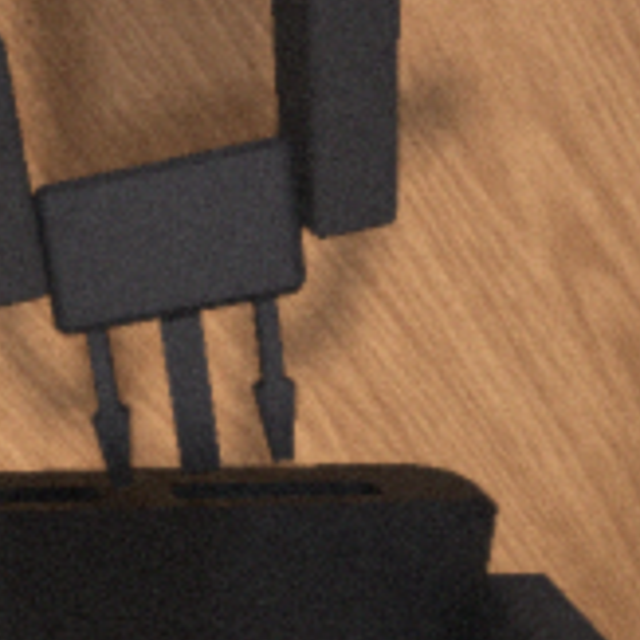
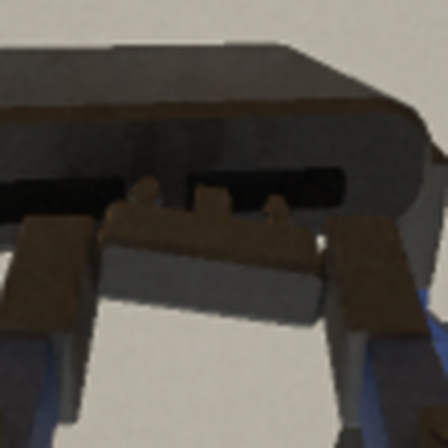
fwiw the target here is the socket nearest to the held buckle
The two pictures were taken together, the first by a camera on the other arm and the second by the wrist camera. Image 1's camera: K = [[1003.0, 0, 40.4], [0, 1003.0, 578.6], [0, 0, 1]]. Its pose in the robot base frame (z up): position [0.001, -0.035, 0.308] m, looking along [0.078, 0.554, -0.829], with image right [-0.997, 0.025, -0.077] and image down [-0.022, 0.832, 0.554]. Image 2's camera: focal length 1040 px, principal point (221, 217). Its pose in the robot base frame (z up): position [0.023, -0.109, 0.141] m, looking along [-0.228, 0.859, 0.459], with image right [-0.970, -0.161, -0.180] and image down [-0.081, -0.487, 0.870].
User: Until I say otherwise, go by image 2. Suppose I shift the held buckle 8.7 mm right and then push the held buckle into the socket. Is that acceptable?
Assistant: No. Tilt the held buckle's tail end 10.9° right, pivoting on its leading end. Turn it 8.5° counterclockwise, as seen from its tail end. Then make that move, and guide it straight in.

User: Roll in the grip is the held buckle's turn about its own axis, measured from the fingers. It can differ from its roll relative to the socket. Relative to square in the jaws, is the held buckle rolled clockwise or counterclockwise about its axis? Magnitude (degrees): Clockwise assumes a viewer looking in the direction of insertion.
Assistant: 8.5° clockwise
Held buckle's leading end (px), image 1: (201, 468)
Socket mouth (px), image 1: (274, 489)
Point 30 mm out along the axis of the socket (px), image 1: (296, 209)
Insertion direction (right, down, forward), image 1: [0.01, 0.93, 0.36]
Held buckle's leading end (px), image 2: (210, 202)
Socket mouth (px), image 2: (266, 190)
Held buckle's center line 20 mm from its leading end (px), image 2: (210, 248)
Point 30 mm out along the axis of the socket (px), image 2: (327, 256)
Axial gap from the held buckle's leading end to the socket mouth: 2.8 mm
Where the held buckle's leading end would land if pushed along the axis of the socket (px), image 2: (206, 197)
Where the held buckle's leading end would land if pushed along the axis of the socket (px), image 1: (199, 492)

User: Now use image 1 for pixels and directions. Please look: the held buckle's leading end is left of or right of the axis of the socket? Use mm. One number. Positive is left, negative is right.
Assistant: 8.3

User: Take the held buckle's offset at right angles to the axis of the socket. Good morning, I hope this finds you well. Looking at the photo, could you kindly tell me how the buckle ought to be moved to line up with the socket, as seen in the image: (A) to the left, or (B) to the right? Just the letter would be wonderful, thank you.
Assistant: B
